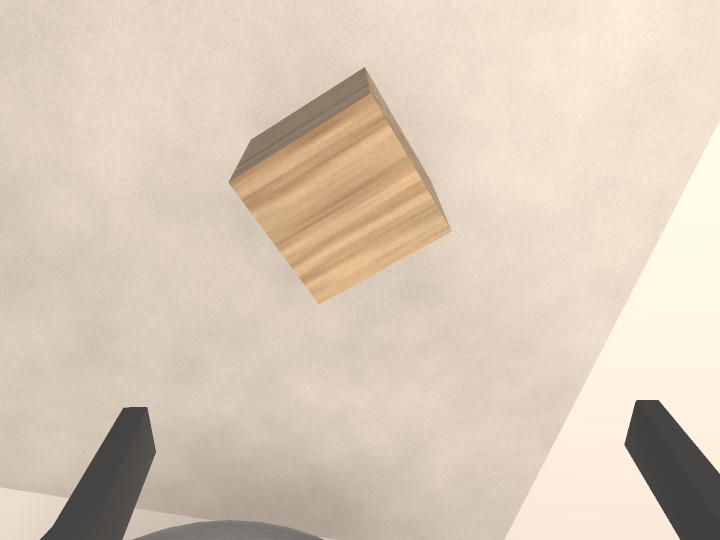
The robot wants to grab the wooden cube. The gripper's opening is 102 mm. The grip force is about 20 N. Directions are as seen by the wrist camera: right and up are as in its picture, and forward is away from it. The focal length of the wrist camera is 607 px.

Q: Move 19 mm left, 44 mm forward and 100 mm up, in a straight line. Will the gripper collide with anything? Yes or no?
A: Yes

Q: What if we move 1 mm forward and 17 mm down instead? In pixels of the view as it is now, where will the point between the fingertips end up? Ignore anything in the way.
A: (392, 503)

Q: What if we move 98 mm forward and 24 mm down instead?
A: (378, 423)

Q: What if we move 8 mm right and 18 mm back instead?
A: (443, 452)
